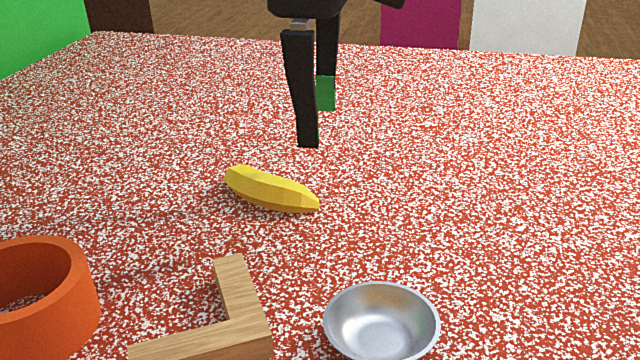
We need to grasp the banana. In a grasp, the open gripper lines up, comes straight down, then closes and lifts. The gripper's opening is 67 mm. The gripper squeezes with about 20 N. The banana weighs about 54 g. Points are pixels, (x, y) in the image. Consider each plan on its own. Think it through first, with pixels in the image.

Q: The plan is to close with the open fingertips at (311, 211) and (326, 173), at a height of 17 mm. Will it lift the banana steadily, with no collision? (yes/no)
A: Way in: clear.
The fingers overlap it by 1 mm from their tips.
They only catch its edge, so the first finger pushes it aside.
Answer: no

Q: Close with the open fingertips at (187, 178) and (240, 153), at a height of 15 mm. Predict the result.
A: Way in: clear.
Between the pads: nothing. They close 9 mm to the side of it.
Answer: The fingers miss it, and close on air.
